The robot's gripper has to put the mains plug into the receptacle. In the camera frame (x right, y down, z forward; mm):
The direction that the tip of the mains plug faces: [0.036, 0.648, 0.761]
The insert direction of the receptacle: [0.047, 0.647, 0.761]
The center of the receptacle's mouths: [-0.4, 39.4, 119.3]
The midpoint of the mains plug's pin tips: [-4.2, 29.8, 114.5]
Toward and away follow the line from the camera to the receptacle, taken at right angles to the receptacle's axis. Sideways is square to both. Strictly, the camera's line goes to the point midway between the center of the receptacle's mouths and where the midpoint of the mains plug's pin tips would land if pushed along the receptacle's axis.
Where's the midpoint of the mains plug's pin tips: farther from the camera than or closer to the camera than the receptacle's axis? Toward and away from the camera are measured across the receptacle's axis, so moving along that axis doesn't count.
farther
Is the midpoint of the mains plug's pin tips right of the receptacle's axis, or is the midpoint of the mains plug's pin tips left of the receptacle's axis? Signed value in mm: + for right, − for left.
-2.7
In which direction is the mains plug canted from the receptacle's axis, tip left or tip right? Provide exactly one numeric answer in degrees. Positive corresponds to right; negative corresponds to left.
-1
